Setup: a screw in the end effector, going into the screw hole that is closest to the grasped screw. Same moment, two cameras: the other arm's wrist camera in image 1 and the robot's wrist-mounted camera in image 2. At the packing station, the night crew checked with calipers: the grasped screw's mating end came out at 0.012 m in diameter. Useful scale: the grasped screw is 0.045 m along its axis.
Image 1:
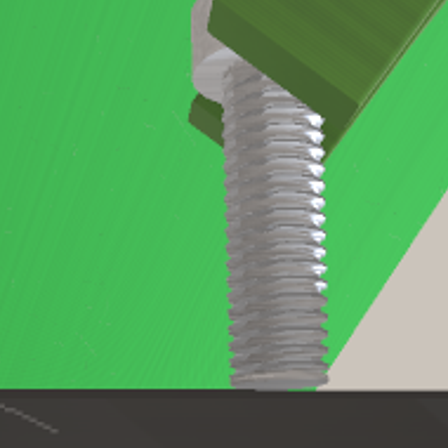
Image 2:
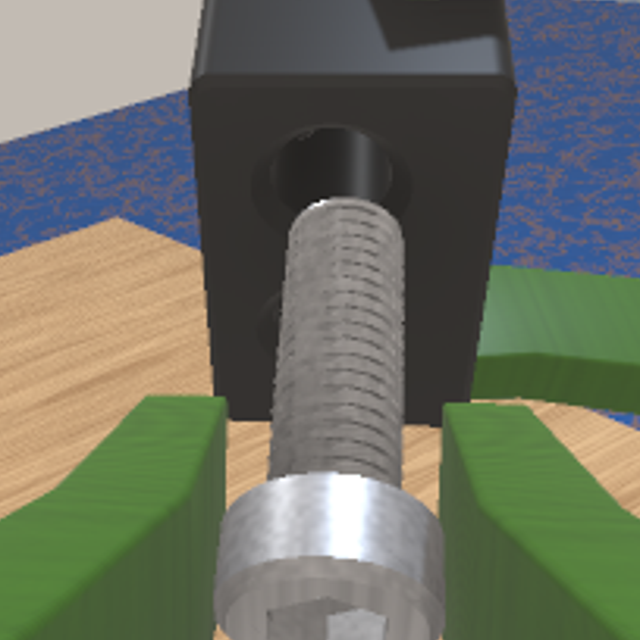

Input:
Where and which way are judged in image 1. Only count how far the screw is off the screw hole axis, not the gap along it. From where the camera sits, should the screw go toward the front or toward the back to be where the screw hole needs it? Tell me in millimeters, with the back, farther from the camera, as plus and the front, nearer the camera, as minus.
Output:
+3 mm

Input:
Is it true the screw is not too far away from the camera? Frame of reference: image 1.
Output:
Yes

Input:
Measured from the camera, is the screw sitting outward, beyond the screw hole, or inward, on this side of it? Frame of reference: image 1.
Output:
Inward

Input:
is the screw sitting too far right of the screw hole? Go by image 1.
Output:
no
